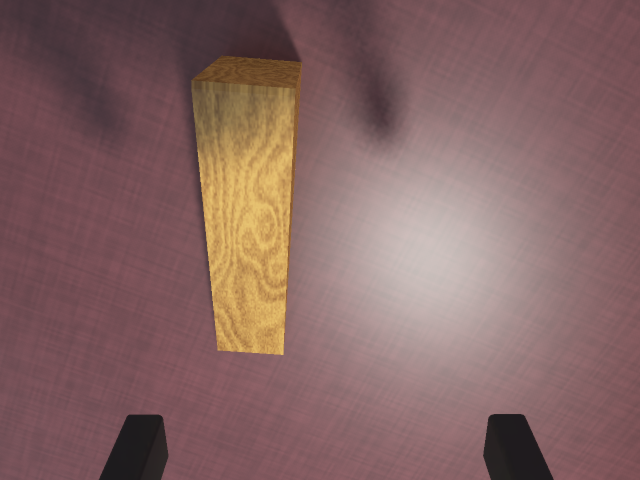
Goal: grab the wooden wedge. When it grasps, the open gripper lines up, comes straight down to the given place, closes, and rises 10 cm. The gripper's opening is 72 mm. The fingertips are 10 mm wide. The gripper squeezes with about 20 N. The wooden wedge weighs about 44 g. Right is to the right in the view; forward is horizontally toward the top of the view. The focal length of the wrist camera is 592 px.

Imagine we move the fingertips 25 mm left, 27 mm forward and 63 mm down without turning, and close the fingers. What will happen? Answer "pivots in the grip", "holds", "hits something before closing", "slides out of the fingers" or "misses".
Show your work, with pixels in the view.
Open fingertips: (125, 220) and (361, 219)
Their height above the table: 30 mm
Way in: clear.
The fingers overlap it by 3 mm from their tips.
Width at the pads: 25 mm
Once gripped, the pads press on it about 10° from head-on.
Weight: about 44 g
Center of mass: (252, 191), 3 mm horizontally from the middle of where it's gripped
The pads can hold that.
Answer: holds

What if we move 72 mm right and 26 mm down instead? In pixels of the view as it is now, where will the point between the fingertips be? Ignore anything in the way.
(595, 367)

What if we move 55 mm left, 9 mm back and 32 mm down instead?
(131, 378)

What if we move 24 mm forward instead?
(325, 348)

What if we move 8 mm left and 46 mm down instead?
(297, 325)

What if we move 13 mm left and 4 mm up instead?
(268, 449)
